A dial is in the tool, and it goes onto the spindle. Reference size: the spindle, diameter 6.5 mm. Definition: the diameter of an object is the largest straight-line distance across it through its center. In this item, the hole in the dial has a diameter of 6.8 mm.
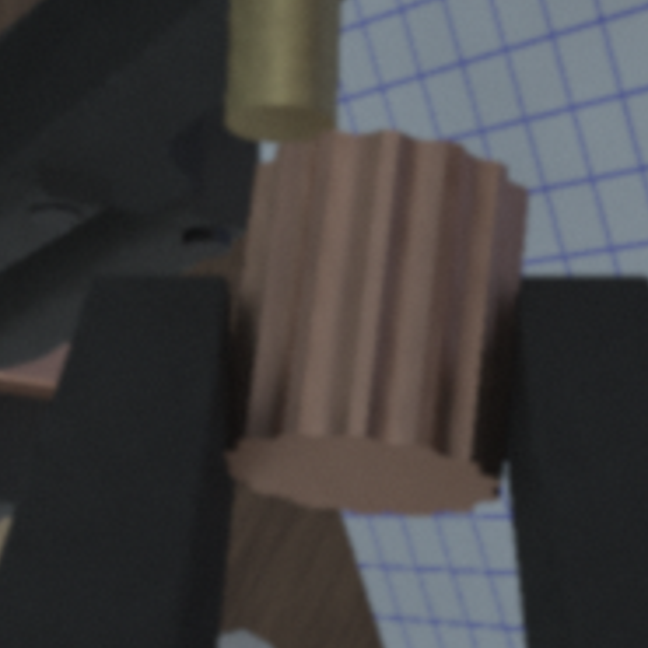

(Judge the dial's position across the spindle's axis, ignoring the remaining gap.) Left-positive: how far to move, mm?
6.6 mm
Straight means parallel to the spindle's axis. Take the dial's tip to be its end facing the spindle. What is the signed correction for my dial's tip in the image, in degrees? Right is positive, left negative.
-5°
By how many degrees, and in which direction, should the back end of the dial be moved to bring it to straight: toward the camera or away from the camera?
6°, away from the camera
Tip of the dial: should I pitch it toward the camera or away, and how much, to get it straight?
Toward, 6°
